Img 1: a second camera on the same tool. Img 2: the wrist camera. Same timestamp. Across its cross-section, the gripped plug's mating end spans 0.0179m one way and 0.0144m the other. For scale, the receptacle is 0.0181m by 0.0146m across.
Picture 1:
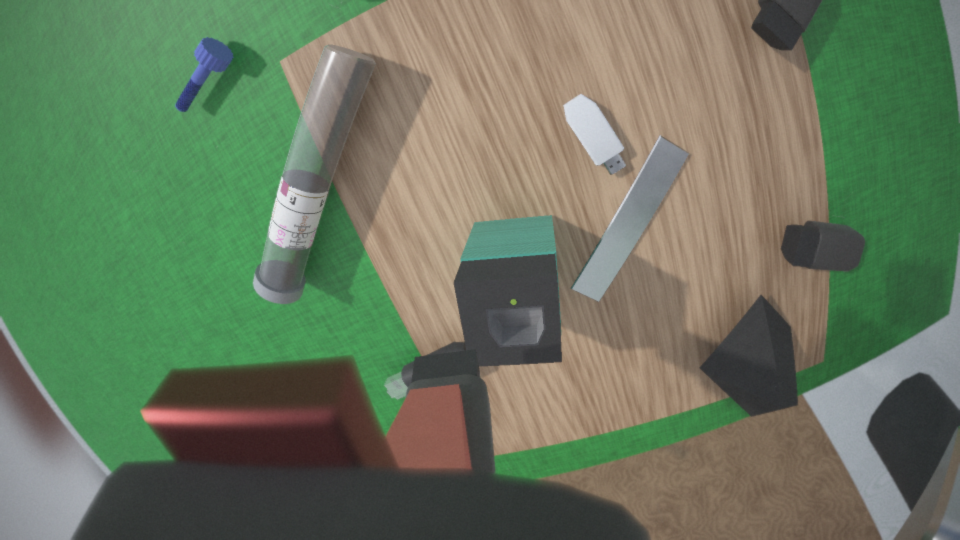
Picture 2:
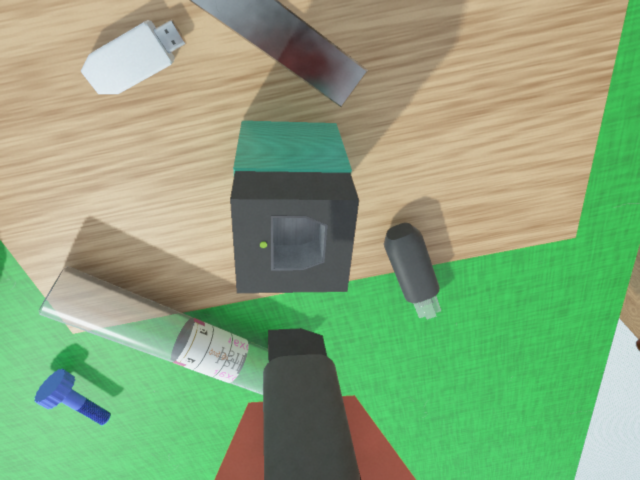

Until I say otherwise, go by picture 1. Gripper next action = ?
Tilt the gripped plug's rear end 9 degrees left, pivoting on its tip. Move the gripped plug 18 mm right and 4 mm towards the camera. Then guide it straight in.
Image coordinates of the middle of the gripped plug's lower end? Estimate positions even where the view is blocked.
(449, 371)
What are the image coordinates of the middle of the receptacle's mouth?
(516, 327)
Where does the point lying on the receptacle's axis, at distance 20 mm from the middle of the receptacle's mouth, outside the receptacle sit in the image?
(513, 363)
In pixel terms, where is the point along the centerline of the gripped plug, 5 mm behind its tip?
(449, 382)
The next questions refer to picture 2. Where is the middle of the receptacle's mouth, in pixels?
(298, 244)
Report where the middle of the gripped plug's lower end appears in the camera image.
(295, 354)
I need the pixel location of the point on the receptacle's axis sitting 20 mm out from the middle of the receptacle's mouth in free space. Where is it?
(302, 290)
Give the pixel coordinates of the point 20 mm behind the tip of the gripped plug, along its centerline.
(301, 415)
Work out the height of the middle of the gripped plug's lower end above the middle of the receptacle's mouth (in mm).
24
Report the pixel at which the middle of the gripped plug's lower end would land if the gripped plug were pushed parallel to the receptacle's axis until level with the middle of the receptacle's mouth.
(292, 292)
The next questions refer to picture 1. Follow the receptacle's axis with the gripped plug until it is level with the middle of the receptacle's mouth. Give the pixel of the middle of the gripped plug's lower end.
(461, 326)
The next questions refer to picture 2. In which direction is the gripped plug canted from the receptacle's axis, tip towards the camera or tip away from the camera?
Away
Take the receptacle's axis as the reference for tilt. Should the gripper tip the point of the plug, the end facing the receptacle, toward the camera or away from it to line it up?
Toward the camera
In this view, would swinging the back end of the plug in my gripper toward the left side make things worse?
No
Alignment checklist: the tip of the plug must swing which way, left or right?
right
